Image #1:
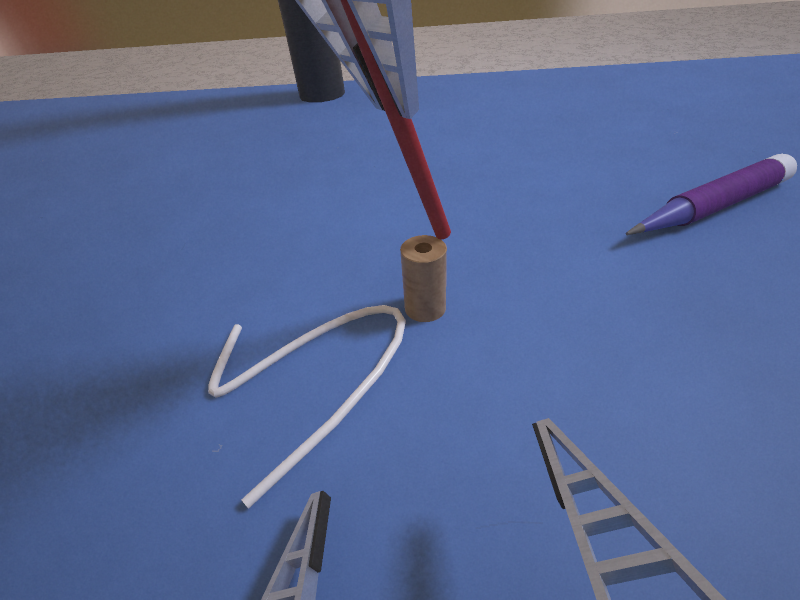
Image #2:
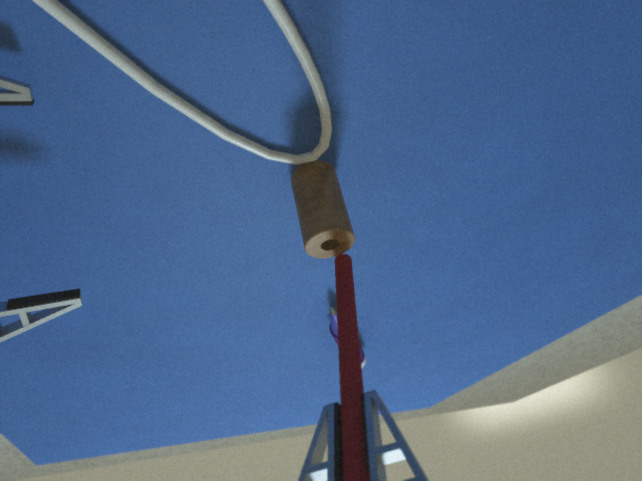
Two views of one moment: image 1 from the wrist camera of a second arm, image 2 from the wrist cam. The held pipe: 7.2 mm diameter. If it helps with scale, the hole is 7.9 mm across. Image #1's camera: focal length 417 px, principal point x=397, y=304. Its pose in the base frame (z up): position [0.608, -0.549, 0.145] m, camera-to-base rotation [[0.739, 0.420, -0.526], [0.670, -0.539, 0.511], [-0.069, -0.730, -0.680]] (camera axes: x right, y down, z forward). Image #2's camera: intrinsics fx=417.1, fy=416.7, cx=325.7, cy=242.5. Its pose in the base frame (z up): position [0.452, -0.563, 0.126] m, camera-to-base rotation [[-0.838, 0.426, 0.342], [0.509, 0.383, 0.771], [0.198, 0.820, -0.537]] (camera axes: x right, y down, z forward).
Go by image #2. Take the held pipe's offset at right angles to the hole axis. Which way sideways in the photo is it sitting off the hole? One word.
right
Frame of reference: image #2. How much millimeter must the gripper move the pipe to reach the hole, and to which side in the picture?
3.6 mm to the left
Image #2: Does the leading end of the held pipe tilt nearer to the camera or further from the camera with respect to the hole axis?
further
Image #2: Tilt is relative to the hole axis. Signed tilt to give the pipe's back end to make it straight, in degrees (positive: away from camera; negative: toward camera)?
+21°
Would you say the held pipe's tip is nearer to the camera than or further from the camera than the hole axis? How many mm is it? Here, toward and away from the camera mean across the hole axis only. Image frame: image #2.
further, 12.1 mm
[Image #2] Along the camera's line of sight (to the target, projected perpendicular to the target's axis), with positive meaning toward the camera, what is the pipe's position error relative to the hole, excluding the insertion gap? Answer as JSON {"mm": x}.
{"mm": -12.1}
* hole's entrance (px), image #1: x=423, y=247
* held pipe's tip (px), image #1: x=443, y=233
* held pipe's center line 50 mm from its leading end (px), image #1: x=410, y=146
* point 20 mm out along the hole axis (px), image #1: x=422, y=207
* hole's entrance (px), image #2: x=330, y=244
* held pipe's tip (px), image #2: x=343, y=260
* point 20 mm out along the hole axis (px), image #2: x=341, y=288
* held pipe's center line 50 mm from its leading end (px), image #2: x=349, y=358
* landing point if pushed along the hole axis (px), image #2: x=342, y=257
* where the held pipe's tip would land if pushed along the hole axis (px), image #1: x=443, y=235
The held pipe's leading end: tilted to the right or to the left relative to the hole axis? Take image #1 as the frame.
right
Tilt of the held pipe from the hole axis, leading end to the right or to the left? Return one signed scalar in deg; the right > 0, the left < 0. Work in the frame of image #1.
14
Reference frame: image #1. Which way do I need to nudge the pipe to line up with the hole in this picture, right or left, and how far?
Left, 9.0 mm
